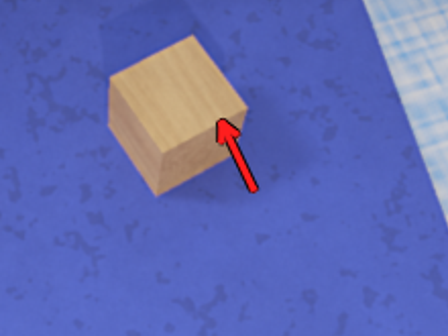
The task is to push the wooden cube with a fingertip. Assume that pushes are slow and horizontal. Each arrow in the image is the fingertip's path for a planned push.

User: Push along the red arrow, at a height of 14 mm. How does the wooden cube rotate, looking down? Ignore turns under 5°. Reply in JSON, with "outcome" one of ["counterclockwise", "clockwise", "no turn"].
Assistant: {"outcome": "counterclockwise"}
